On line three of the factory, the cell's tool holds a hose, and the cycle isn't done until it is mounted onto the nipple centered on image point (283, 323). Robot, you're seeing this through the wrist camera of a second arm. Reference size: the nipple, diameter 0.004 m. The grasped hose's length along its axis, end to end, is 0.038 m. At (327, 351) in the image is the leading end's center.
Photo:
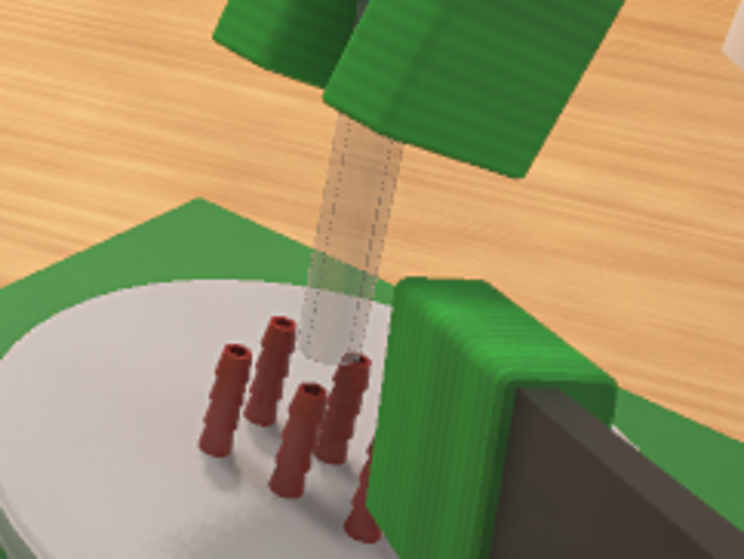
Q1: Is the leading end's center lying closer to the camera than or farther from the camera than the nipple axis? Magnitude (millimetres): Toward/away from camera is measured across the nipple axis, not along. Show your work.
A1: Leading end at (327, 351), nipple at (283, 323)
Gap along the axis ≈ 1.8 mm
Pushed straight on, it lands at (323, 365)
Its miss has a component of 31.0 px closer to the camera
Scale that way ≈ 4.45 px/mm
Offset = 31.0 / 4.45 = 7.0 mm
Answer: 7.0 mm closer
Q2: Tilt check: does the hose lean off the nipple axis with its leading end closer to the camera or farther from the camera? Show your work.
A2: If it were straight, the hose would be seen about 60° from end-on
It's seen about 64° from end-on
Its upper end leans 64 - 60 = 4° farther from the camera, so its leading end points closer to the camera
Answer: Closer
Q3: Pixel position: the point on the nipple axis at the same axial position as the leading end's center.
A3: (287, 309)
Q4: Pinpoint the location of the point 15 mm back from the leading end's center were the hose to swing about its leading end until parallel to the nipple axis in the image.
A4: (361, 228)
